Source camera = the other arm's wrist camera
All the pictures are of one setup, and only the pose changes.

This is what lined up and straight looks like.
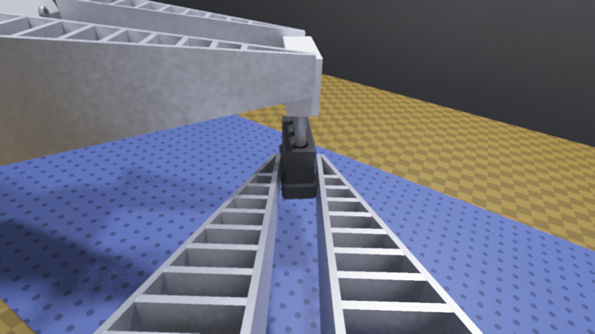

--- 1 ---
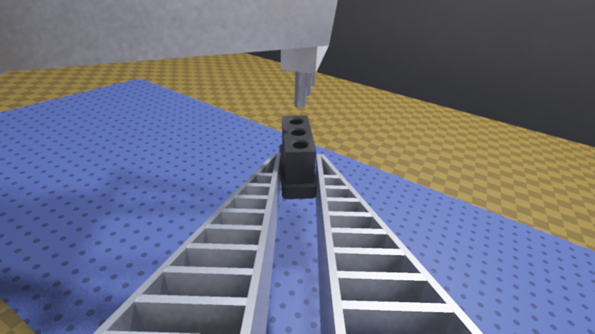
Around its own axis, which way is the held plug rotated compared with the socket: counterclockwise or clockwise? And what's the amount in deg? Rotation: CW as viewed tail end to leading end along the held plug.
16° clockwise
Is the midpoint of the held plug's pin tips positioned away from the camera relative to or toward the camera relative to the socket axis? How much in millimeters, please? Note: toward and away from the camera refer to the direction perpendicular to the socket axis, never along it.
2.4 mm toward

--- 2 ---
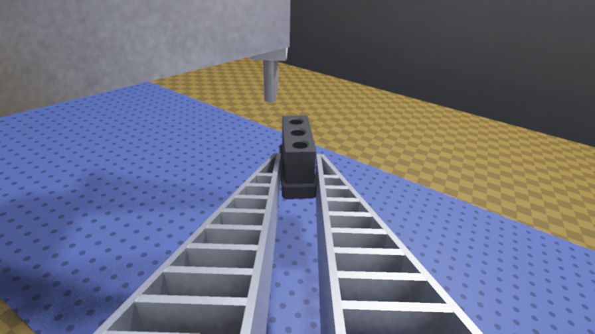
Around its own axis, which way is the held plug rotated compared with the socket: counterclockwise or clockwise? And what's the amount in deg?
4° clockwise
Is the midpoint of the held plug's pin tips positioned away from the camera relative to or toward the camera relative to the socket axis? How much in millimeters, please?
4.4 mm toward

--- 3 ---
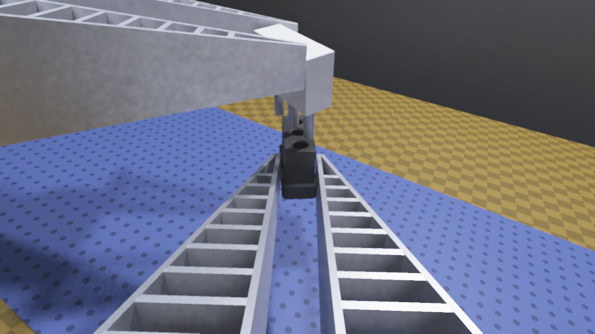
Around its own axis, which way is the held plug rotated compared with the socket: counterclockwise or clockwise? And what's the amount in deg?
31° counterclockwise
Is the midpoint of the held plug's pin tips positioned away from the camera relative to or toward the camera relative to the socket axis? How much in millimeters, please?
0.6 mm toward

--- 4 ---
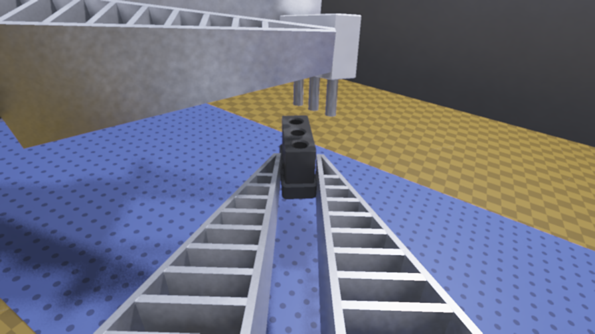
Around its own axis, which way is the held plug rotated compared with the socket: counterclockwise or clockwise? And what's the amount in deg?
31° counterclockwise
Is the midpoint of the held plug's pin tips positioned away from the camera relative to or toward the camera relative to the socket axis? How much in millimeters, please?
0.8 mm away

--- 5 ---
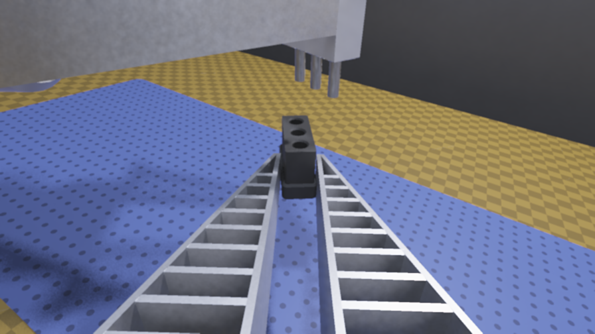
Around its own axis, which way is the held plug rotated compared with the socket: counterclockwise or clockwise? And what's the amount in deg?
30° counterclockwise
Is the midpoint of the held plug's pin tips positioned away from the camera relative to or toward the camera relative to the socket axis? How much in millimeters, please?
1.0 mm away

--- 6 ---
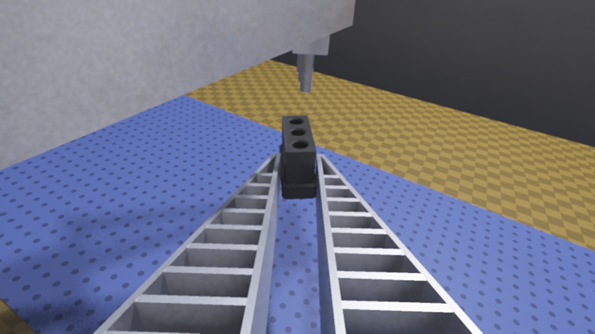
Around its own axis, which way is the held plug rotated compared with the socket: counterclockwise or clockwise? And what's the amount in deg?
1° clockwise
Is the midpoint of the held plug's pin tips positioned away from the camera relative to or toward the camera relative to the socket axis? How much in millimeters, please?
2.1 mm away

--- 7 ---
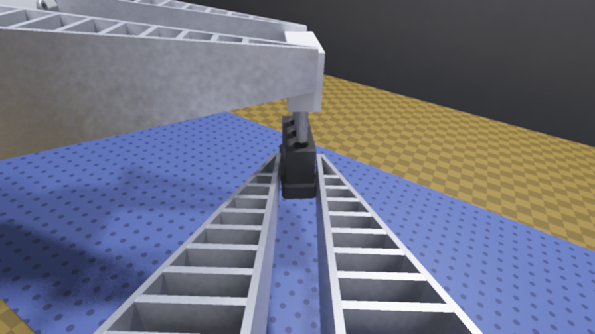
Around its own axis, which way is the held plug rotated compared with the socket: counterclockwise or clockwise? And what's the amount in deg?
0°
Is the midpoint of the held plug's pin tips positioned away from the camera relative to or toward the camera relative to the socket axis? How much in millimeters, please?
0.8 mm toward
